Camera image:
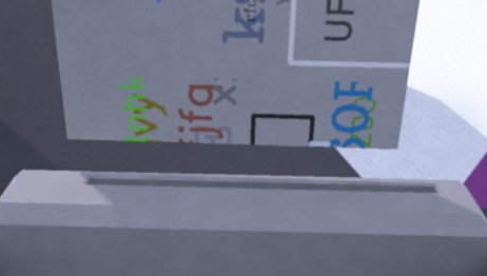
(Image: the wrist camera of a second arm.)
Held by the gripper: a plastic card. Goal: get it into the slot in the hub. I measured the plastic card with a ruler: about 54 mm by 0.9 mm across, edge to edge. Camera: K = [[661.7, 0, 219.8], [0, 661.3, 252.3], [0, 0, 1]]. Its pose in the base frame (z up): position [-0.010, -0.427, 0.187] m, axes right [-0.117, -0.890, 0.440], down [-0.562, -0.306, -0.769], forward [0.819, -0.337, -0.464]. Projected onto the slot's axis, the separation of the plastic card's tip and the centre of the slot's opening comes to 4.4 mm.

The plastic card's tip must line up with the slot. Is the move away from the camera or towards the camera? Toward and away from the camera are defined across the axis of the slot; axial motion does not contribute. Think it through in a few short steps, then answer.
Leading end at (230, 143), slot at (261, 183)
Gap along the axis ≈ 4.4 mm
Pushed straight in, it lands at (230, 168)
Its miss has a component of 14.4 px away from the camera
Scale that way ≈ 2.59 px/mm
Offset = 14.4 / 2.59 = 5.6 mm
Answer: Towards

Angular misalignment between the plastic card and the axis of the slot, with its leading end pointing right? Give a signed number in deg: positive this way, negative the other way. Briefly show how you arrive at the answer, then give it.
Leading end at (230, 143)
20 mm back along its center line: (232, 16)
If it were straight, that would be at (233, 17)
The difference has a component of 0.4 px left
At about 6.74 px/mm, that's 0.4 / 6.74 = 0.1 mm
Its rear end leans asin(0.1 / 20) = 0° that way
Answer: 0

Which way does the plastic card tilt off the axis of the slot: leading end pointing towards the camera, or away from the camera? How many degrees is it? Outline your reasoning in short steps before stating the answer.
If it were straight, the plastic card would be seen about 68° from end-on
It's seen about 69° from end-on
Its rear end leans 69 - 68 = 1° away from the camera, so its leading end points towards the camera
Answer: 1 deg towards

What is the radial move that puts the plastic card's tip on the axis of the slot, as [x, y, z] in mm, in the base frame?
[-6.3, -3.6, 2.1]

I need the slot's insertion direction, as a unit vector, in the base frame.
[-0.05, -0.43, -0.90]

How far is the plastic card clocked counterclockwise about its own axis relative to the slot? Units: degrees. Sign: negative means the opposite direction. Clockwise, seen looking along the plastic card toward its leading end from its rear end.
-1

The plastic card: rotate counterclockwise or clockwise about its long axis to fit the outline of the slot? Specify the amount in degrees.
1 deg counterclockwise

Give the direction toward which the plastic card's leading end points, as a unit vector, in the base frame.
[-0.07, -0.43, -0.90]

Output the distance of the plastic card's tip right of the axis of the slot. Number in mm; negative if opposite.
-5.1

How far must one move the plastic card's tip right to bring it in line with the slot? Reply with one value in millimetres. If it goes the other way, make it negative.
5.1

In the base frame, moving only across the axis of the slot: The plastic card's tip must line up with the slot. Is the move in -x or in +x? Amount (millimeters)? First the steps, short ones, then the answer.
Move right ≈ 5.1 mm, along [-0.16, -0.89, 0.43]
Move away from the camera ≈ -5.6 mm, along [0.99, -0.17, 0.03]
x: 5.1 × -0.16 + -5.6 × 0.99 = -6.4 mm
Answer: 6.4 mm -x
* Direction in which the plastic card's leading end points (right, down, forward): [-0.01, 0.86, 0.51]
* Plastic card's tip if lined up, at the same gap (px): (262, 158)
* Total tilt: 1 deg
